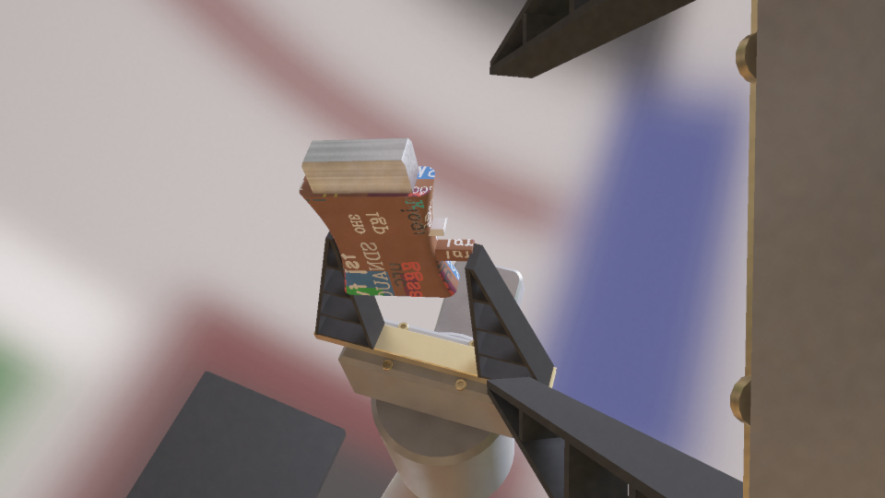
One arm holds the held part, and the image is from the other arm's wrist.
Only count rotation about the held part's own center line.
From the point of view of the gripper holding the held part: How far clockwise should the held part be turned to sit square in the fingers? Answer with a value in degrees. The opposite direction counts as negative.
-10.0
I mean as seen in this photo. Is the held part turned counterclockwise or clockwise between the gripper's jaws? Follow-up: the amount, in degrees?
Counterclockwise, 10.0°
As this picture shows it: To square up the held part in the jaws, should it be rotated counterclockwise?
No
